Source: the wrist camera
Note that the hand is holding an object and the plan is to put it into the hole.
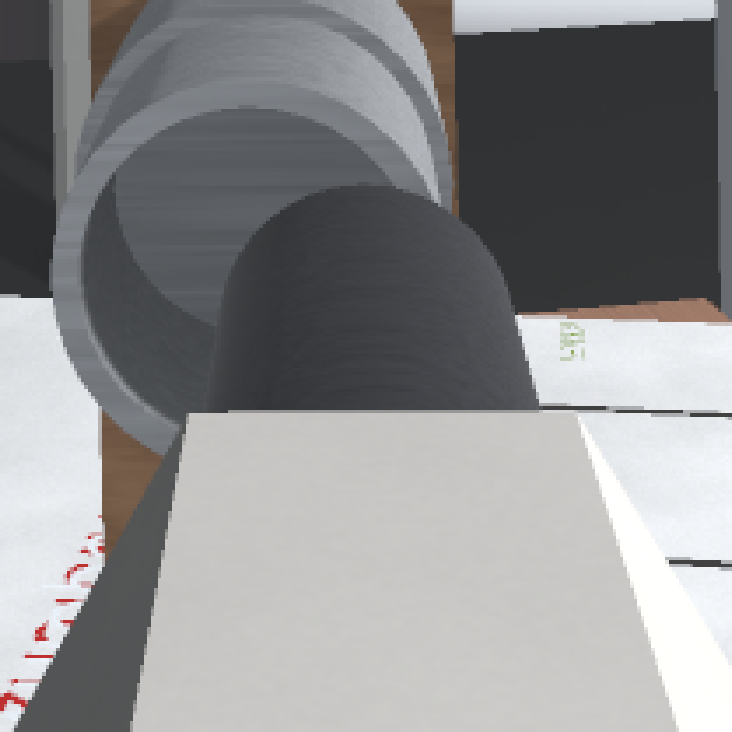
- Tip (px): (366,331)
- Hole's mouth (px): (250,279)
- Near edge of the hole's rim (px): (256,107)
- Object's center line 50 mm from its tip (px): (381,609)
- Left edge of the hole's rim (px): (78,270)
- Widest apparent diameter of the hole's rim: 347 px
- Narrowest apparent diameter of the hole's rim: 338 px
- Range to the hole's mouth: 18.4 cm
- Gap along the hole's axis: 1.5 mm
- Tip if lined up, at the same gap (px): (249,284)
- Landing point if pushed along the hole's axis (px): (365,325)

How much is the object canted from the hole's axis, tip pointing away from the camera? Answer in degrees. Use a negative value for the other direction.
0

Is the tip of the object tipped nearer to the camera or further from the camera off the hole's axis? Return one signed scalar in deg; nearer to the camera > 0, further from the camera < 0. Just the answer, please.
0

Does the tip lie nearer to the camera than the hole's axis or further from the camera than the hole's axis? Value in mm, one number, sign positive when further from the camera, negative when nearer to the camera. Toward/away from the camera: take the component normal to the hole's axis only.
+3.8

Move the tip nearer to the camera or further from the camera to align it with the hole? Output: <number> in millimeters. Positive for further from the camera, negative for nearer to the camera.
-3.8
